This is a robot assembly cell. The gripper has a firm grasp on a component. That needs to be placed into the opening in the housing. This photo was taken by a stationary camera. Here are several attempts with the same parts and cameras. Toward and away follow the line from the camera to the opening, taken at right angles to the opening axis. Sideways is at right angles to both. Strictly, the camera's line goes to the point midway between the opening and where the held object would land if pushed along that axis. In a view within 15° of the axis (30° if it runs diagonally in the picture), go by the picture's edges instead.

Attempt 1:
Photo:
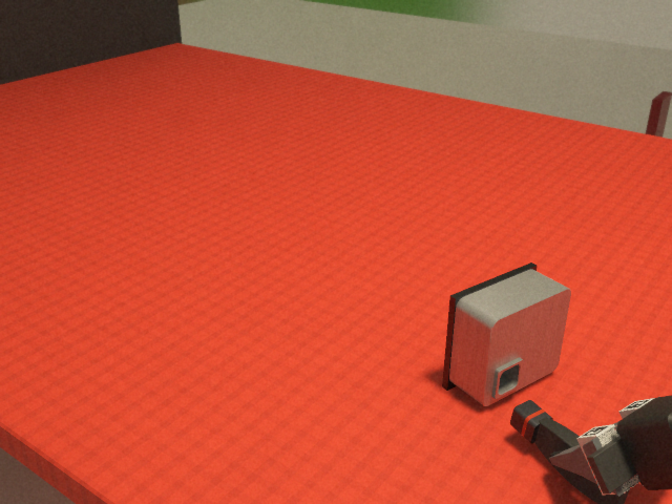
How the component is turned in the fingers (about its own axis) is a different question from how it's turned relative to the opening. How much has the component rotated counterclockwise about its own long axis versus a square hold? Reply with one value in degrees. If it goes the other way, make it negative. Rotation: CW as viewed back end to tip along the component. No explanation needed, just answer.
0.2
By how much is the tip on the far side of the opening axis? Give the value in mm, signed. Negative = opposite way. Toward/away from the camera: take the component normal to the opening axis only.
-11
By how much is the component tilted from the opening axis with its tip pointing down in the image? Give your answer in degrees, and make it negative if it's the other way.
-5.3
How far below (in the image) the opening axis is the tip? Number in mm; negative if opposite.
15
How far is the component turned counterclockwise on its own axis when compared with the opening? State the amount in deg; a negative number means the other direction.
0.0
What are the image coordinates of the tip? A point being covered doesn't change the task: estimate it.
(520, 411)
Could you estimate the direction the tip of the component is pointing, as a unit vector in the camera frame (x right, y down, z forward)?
[-0.54, -0.48, 0.69]

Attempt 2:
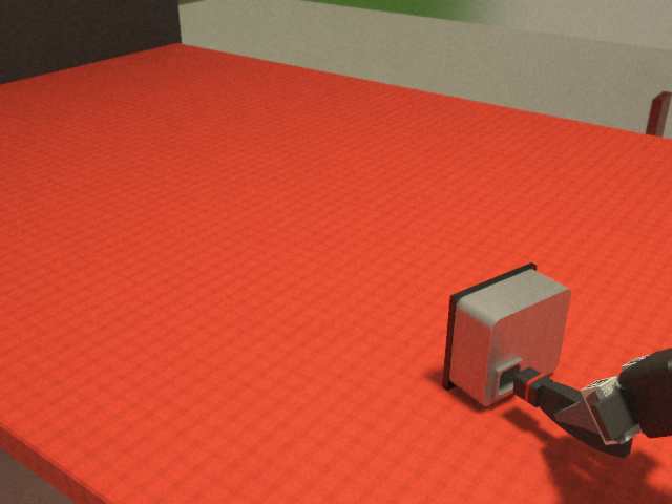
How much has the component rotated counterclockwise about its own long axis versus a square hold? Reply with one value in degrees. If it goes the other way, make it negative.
0.0
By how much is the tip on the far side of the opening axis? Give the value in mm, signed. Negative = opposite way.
-6
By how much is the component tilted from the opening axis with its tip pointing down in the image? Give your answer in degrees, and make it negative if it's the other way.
2.3
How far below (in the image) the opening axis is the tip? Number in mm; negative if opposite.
-5
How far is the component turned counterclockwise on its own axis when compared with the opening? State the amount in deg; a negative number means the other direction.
0.1
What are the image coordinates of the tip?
(521, 380)
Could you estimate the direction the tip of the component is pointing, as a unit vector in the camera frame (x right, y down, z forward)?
[-0.58, -0.34, 0.74]

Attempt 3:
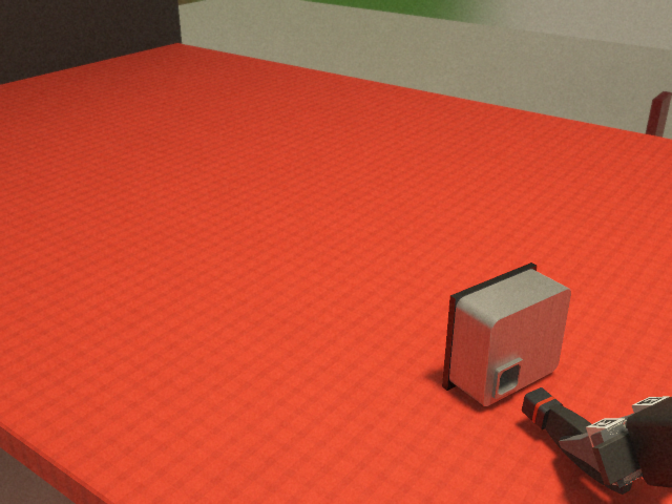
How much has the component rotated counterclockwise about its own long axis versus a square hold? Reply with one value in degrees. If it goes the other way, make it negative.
0.0
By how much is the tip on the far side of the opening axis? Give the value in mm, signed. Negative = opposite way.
3
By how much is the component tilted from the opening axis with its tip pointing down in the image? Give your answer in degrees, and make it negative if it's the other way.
-5.7
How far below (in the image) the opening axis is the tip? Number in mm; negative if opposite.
3
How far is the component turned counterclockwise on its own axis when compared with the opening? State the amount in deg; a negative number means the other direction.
0.0
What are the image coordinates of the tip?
(531, 399)
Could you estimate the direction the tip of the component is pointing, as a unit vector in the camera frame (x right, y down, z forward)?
[-0.51, -0.46, 0.73]

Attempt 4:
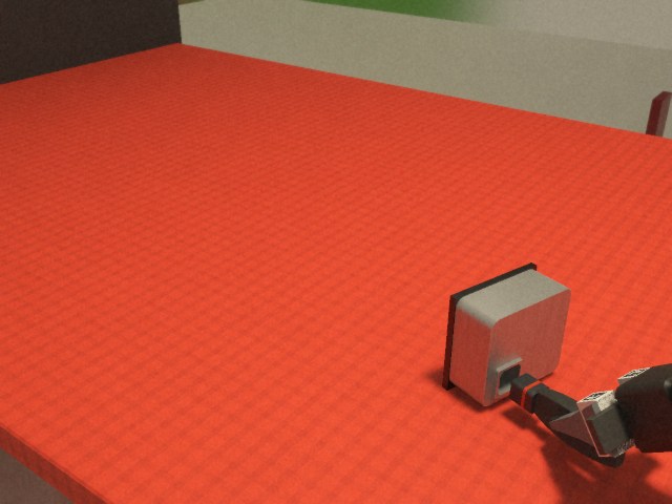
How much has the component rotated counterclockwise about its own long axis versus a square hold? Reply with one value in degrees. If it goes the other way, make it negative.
0.0
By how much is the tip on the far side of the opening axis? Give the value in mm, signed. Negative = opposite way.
0
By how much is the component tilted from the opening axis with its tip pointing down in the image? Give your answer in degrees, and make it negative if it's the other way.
0.0
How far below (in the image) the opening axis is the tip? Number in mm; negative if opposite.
0
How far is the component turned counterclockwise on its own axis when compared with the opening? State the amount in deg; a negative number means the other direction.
0.0
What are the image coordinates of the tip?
(518, 385)
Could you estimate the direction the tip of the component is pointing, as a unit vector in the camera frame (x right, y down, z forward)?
[-0.58, -0.39, 0.72]

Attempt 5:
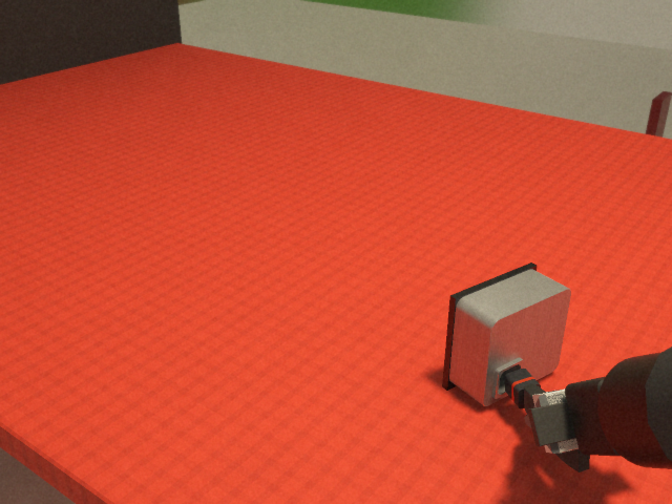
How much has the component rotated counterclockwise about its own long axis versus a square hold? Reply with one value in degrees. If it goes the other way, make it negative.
8.3
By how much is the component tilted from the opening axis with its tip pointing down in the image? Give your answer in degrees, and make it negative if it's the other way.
-11.8
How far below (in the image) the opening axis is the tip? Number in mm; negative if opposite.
-2
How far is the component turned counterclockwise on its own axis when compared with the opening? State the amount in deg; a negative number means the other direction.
8.3
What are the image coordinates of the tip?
(515, 379)
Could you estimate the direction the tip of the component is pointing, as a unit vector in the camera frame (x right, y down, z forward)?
[-0.29, -0.43, 0.85]
